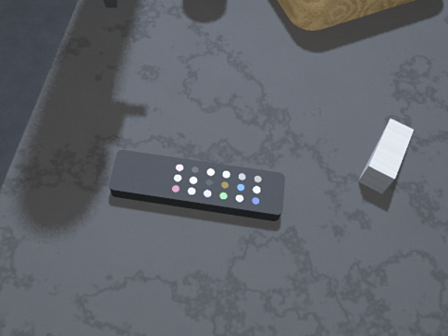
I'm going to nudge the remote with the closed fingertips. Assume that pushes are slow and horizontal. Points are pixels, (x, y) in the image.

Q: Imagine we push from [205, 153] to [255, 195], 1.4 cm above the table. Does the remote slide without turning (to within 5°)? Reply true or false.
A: false
